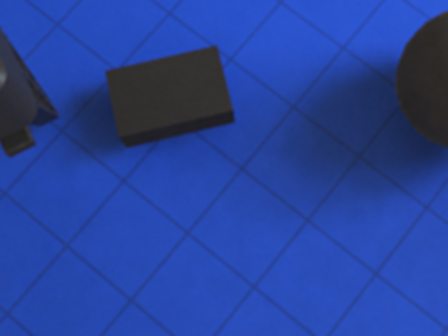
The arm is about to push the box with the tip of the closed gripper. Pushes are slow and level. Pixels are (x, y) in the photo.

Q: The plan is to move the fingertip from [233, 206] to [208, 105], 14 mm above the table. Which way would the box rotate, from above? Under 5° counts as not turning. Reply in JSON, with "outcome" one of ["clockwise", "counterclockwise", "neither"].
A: {"outcome": "counterclockwise"}

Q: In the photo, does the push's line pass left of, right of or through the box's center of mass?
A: Right of it

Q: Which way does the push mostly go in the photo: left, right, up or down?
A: up
